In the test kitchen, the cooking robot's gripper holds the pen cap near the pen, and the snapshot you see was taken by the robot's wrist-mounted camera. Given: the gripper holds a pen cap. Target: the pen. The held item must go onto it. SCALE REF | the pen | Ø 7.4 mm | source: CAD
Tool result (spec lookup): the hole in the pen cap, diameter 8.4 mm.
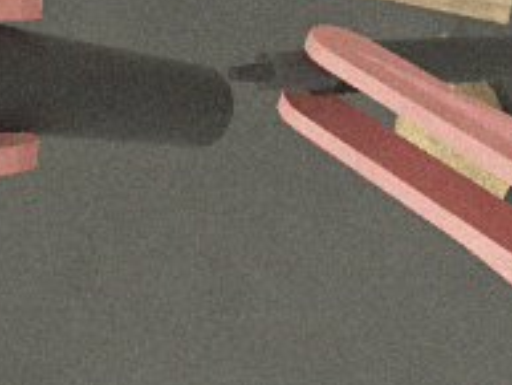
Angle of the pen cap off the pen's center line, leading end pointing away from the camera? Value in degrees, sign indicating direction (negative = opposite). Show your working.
Leading end at (197, 106)
30 mm back along its center line: (67, 88)
If it were straight, that would be at (28, 121)
The difference has a component of 34.9 px closer to the camera
At about 4.99 px/mm, that's 34.9 / 4.99 = 7.0 mm
Its rear end leans asin(7.0 / 30) = 13° that way, so its leading end points farther from the camera
Answer: 13
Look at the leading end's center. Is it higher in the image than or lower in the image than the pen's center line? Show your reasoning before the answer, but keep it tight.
Leading end at (197, 106), pen at (232, 73)
Gap along the axis ≈ 15.9 mm
Pushed straight on, it lands at (271, 99)
Its miss has a component of 28.7 px down in the image
Scale that way ≈ 6.49 px/mm
Offset = 28.7 / 6.49 = 4.4 mm
Answer: lower
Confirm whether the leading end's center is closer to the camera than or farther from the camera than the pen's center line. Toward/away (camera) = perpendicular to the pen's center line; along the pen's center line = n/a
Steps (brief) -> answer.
Leading end at (197, 106), pen at (232, 73)
Gap along the axis ≈ 15.9 mm
Pushed straight on, it lands at (271, 99)
Its miss has a component of 36.0 px closer to the camera
Scale that way ≈ 4.83 px/mm
Offset = 36.0 / 4.83 = 7.5 mm
Answer: closer
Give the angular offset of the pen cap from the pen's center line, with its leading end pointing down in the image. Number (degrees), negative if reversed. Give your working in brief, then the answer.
Leading end at (197, 106)
30 mm back along its center line: (67, 88)
If it were straight, that would be at (28, 121)
The difference has a component of 29.8 px up in the image
At about 8.21 px/mm, that's 29.8 / 8.21 = 3.6 mm
Its rear end leans asin(3.6 / 30) = 7° that way, so its leading end points down in the image
Answer: 7
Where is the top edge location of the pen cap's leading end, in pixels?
(196, 64)
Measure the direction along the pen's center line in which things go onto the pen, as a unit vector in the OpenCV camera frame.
[0.74, 0.01, 0.67]
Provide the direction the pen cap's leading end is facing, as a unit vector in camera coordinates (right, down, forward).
[0.57, 0.16, 0.80]
